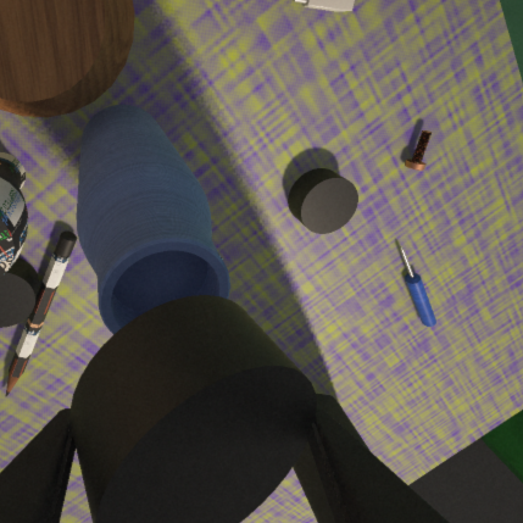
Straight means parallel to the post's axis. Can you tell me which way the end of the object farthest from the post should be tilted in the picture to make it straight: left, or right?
Left
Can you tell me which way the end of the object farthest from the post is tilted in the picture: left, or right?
Right
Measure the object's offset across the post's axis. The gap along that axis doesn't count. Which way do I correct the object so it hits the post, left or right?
right
